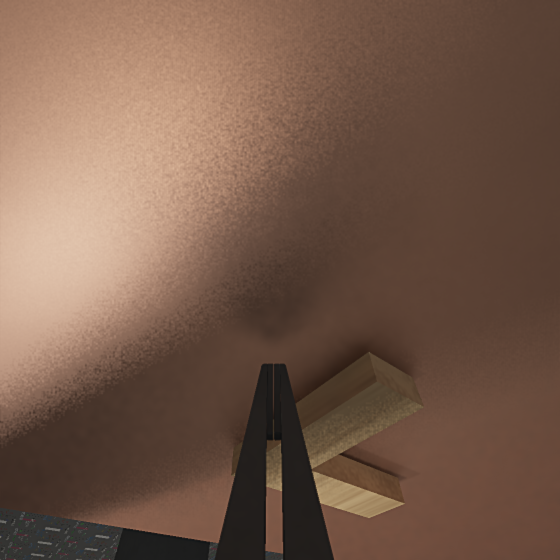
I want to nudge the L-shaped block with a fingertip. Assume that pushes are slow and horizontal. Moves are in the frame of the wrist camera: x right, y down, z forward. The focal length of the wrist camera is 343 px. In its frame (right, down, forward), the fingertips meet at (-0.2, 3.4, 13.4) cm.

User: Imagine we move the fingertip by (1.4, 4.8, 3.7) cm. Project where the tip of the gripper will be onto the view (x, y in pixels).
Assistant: (303, 443)

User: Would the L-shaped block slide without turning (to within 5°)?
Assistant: Yes.
